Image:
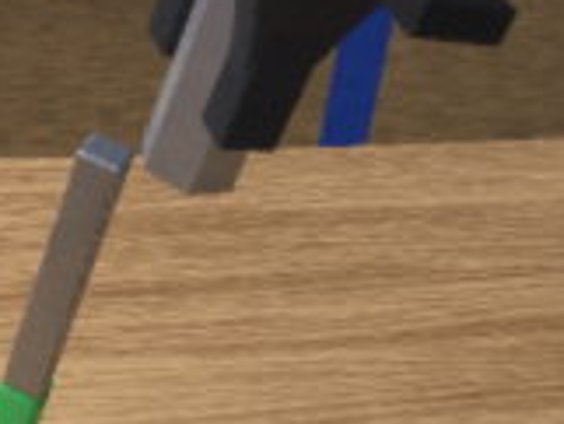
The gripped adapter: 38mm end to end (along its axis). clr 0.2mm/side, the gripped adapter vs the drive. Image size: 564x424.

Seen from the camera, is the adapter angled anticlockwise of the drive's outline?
Yes
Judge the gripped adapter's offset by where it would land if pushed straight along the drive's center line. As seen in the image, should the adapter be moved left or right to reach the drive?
Left
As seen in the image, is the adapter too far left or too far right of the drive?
Too far right
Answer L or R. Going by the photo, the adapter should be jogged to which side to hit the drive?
L
